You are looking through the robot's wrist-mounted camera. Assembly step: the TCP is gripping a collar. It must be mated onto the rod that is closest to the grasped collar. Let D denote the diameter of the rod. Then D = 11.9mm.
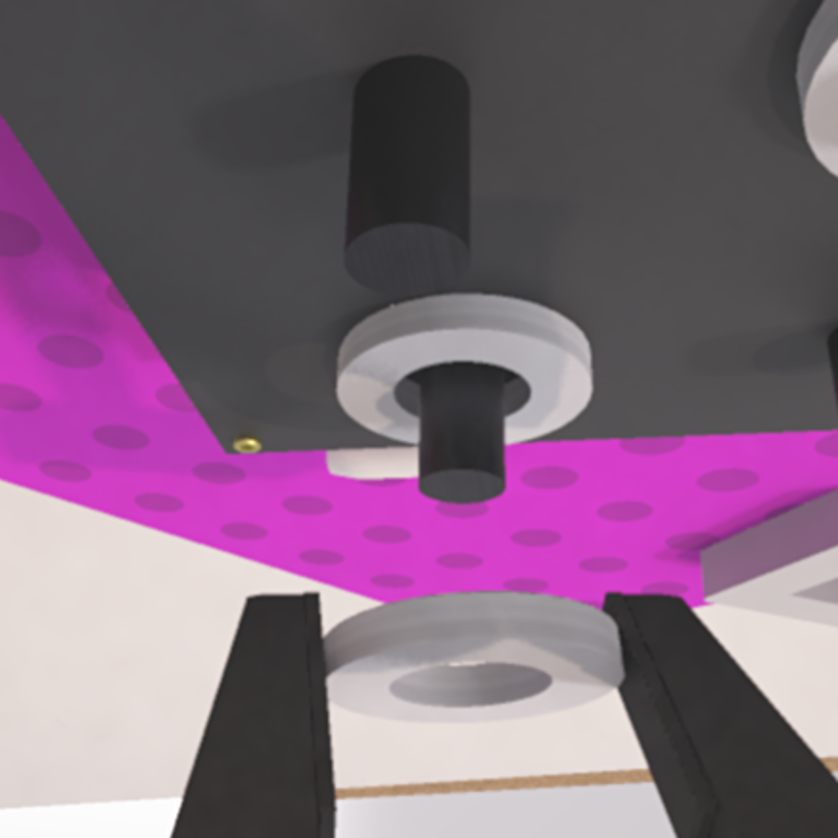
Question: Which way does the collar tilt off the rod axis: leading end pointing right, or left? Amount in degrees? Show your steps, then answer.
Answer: Leading end at [465, 641]
10 mm back along its center line: [473, 723]
If it were straight, that would be at [465, 724]
The difference has a component of 7.6 px right
At about 8.66 px/mm, that's 7.6 / 8.66 = 0.9 mm
Its tail end leans asin(0.9 / 10) = 5° that way, so its leading end points left
So: 5° left

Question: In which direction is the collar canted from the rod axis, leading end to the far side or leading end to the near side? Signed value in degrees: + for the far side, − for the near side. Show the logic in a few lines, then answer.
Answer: Leading end at [465, 641]
10 mm back along its center line: [473, 723]
If it were straight, that would be at [465, 724]
The difference has a component of 0.7 px to the near side
At about 1.76 px/mm, that's 0.7 / 1.76 = 0.4 mm
Its tail end leans asin(0.4 / 10) = 2° that way, so its leading end points to the far side
So: 2

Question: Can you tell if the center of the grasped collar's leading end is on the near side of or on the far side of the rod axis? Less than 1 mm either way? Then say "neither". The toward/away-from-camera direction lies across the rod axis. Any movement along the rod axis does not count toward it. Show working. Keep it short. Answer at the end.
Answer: Leading end at [465, 641], rod at [461, 487]
Gap along the axis ≈ 23.4 mm
Pushed straight on, it lands at [466, 466]
Its miss has a component of 21.2 px to the near side
Scale that way ≈ 3.04 px/mm
Offset = 21.2 / 3.04 = 7.0 mm
So: near side

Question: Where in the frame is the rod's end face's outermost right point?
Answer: [506, 487]

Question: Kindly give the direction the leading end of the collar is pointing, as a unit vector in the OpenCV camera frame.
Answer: [0.00, -0.88, 0.47]

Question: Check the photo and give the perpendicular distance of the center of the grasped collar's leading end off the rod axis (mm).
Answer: 7.0
